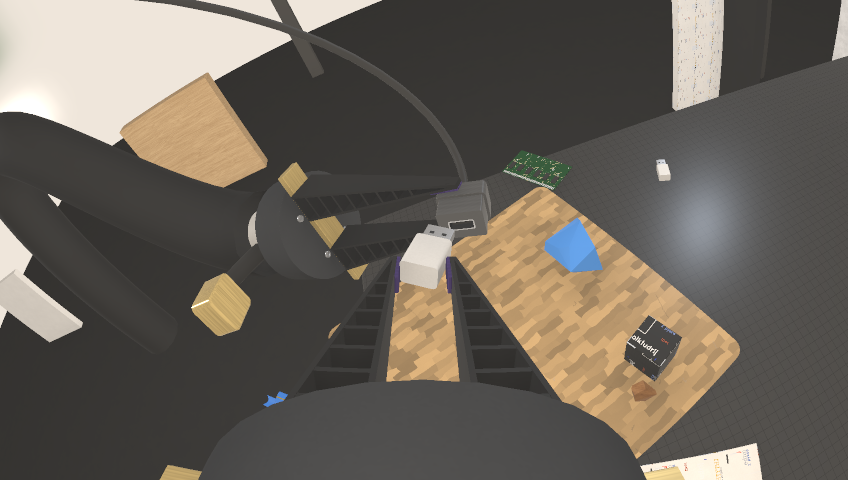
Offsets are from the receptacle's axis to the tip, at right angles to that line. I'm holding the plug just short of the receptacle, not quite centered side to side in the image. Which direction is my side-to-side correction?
Rightward.

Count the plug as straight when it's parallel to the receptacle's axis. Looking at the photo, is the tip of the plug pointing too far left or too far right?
It's pointing too far right.

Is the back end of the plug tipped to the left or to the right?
left

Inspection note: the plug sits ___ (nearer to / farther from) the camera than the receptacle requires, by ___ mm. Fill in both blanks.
Nearer to, 22 mm

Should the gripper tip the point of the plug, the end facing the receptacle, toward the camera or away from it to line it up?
Toward the camera

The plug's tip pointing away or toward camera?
away

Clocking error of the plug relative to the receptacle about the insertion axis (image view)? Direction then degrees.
CW 16 deg

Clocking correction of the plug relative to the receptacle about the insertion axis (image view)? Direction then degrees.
CCW 16 deg
